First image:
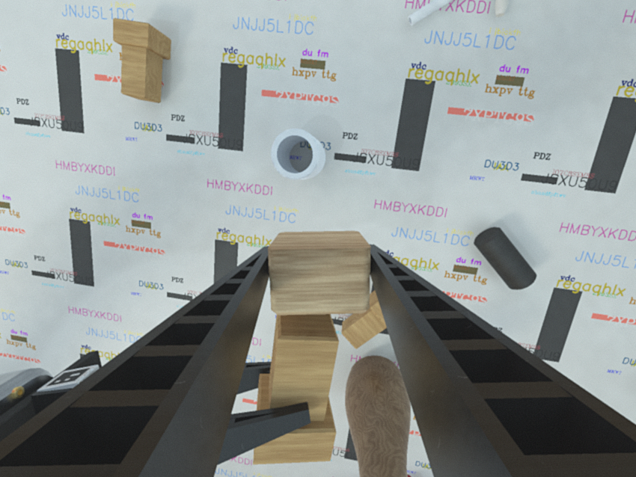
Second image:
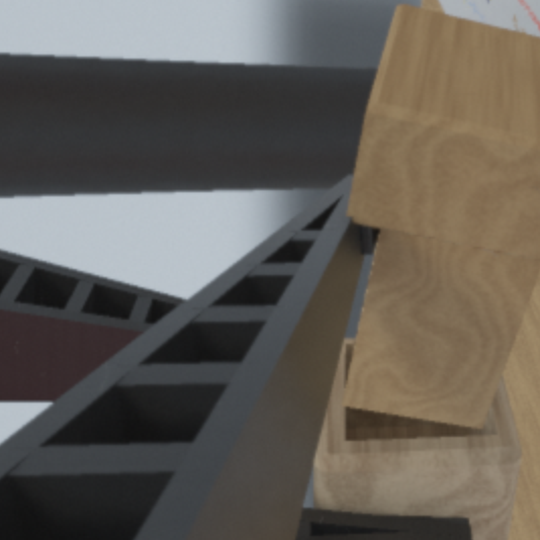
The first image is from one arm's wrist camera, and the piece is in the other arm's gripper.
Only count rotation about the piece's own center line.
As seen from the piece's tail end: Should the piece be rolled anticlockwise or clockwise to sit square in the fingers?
anticlockwise
